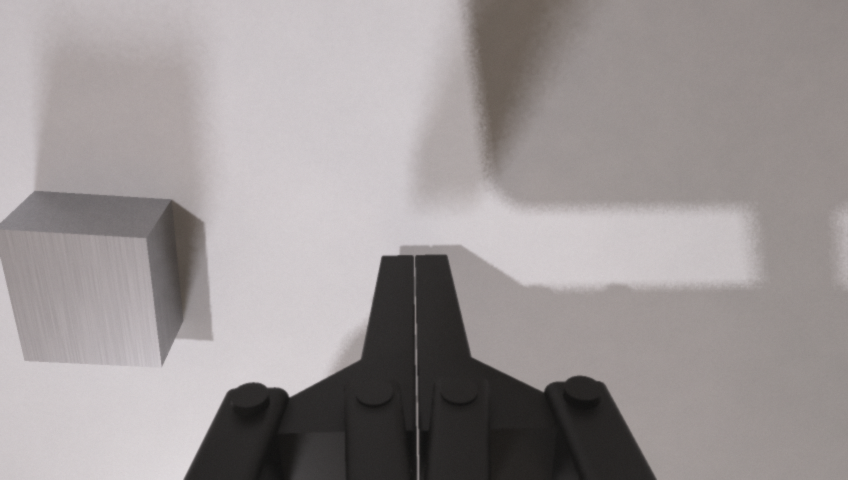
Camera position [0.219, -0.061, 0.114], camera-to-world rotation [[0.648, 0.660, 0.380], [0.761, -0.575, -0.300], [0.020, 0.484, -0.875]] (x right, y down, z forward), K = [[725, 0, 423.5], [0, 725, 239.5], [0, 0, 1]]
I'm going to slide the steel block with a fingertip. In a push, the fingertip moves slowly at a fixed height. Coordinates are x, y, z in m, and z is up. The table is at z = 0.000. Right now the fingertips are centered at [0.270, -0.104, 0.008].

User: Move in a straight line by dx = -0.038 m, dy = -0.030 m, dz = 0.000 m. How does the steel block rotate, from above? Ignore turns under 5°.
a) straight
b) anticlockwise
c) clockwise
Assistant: b

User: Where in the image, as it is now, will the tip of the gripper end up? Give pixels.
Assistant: [130, 235]

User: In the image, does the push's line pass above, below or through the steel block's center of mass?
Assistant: Above it

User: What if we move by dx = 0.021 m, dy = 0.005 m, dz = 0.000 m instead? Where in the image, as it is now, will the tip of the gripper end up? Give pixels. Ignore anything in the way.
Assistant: [512, 336]

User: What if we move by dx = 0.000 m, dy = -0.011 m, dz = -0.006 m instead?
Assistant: [368, 297]
